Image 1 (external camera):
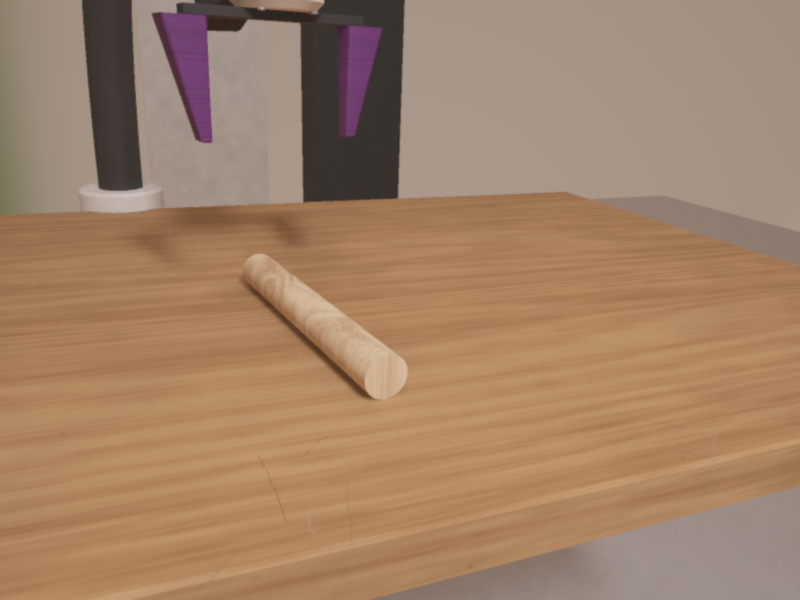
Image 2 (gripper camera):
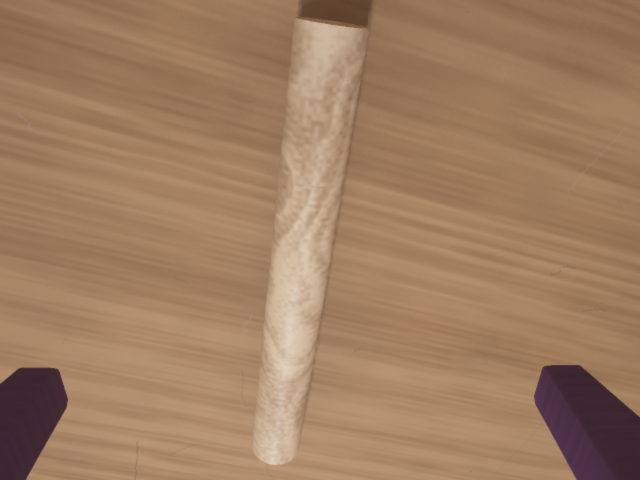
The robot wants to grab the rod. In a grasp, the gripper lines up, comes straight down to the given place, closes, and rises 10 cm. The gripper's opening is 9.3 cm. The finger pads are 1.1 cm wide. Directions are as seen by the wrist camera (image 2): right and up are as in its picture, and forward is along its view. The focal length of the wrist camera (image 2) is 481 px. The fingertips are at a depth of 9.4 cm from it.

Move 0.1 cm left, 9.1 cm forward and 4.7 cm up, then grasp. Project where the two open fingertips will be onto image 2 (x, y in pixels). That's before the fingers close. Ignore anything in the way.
[187, 191] and [428, 193]

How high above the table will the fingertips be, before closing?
1.5 cm

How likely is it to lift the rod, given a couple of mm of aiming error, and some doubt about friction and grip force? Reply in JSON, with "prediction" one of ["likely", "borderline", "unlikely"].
{"prediction": "likely"}
